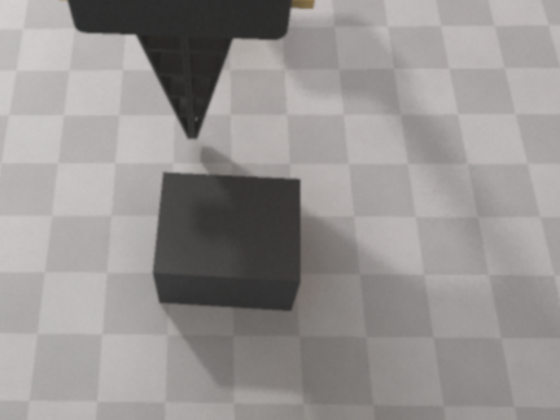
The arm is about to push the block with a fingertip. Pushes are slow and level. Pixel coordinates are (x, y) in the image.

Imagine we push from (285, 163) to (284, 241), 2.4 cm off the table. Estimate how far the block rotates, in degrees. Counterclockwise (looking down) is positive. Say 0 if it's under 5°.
-33
